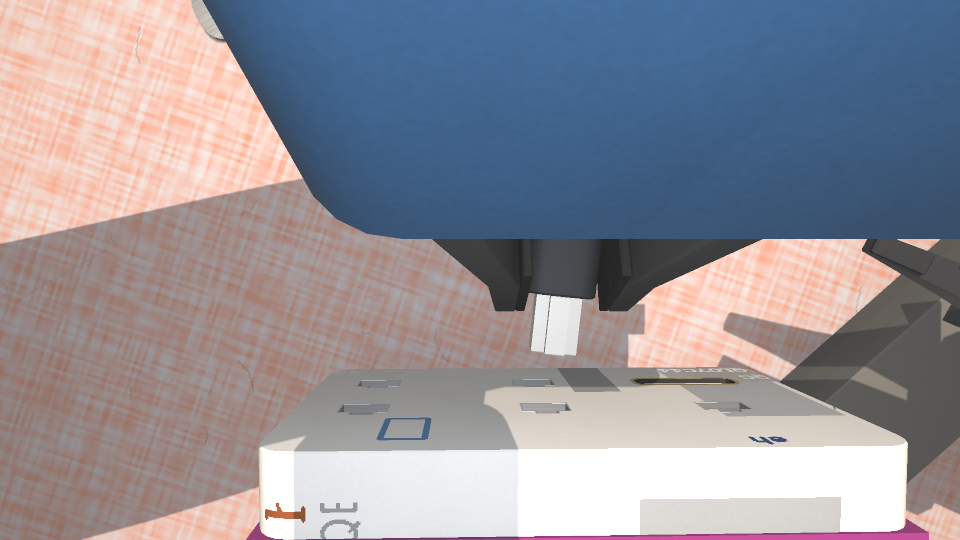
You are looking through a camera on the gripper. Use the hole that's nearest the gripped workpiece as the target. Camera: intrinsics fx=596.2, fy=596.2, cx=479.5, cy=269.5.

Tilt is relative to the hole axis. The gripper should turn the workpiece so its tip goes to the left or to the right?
So the tip goes to the right.
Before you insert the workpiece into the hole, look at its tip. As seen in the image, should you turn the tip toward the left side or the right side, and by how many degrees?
The right side, 6 degrees
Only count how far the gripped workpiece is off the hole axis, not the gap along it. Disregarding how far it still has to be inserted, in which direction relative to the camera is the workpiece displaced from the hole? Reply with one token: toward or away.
away
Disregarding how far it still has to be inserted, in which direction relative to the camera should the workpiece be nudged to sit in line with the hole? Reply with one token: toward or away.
toward
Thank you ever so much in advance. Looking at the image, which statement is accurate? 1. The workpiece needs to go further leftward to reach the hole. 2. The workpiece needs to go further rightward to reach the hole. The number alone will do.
1
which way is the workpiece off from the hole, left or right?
right
